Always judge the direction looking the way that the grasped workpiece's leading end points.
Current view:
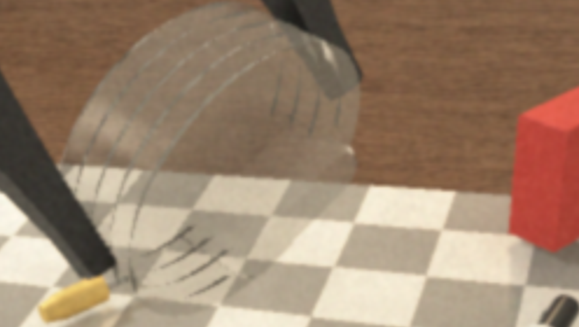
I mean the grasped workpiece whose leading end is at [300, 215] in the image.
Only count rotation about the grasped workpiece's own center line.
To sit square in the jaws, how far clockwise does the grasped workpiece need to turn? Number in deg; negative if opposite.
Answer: -12
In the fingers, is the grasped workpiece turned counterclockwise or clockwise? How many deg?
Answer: 12° clockwise
